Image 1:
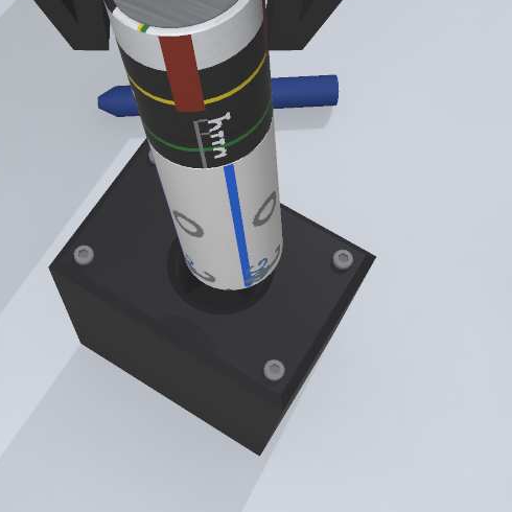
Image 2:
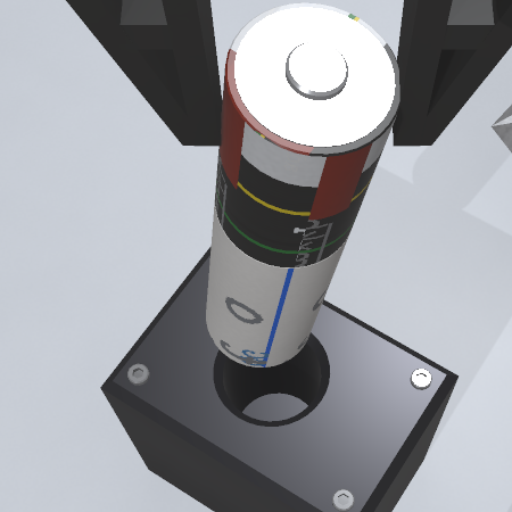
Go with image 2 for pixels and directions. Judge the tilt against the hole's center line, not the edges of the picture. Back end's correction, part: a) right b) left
b

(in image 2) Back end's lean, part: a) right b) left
a

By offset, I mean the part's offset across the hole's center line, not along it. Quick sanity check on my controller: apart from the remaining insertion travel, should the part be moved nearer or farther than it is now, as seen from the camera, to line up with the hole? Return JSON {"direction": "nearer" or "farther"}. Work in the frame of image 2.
{"direction": "nearer"}

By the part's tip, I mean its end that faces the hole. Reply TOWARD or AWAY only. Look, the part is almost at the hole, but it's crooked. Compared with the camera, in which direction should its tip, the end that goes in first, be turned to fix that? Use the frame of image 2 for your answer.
TOWARD

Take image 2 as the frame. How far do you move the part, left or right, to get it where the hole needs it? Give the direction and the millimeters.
1.2 mm right

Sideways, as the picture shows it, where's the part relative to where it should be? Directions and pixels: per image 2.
Too far left

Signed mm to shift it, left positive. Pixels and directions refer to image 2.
-1.2 mm
